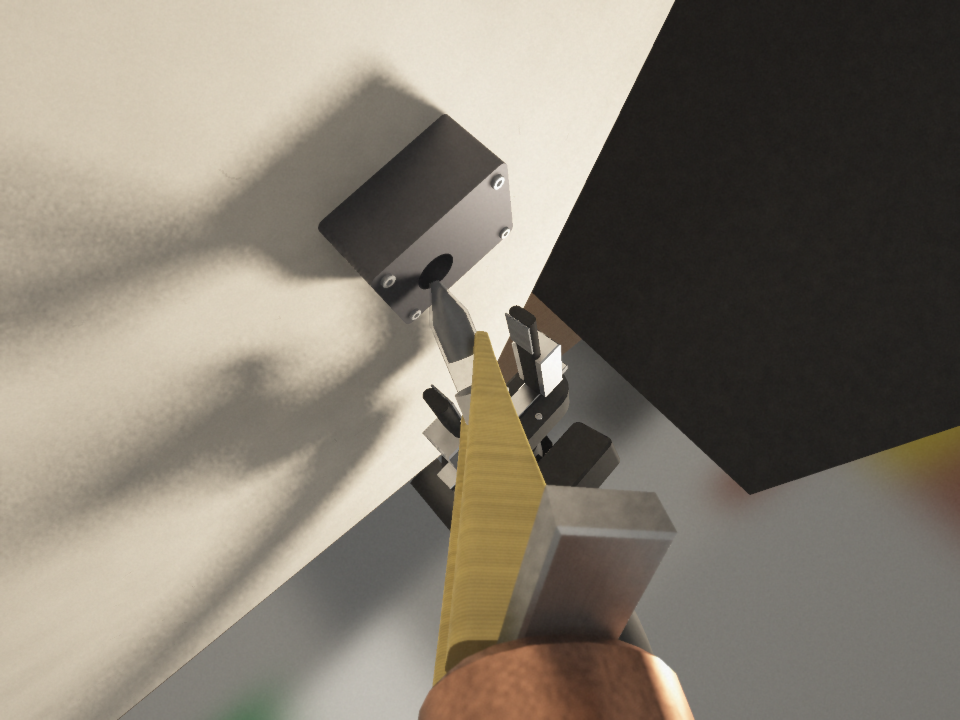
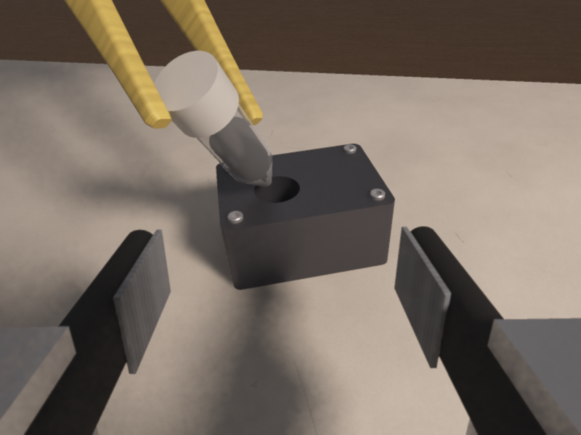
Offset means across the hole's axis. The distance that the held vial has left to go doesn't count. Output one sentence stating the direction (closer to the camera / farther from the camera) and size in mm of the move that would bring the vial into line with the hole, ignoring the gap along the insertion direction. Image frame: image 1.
Move it 1.4 mm farther from the camera.
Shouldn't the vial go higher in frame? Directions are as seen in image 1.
Yes
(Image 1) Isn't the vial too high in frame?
No
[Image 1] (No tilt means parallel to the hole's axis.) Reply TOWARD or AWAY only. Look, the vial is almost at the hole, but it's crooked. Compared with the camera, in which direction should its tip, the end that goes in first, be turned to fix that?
AWAY
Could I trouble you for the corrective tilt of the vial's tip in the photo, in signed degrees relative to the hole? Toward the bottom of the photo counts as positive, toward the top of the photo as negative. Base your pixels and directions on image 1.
+23°
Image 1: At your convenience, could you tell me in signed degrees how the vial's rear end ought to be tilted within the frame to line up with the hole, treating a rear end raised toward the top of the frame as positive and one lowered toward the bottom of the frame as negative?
+23°
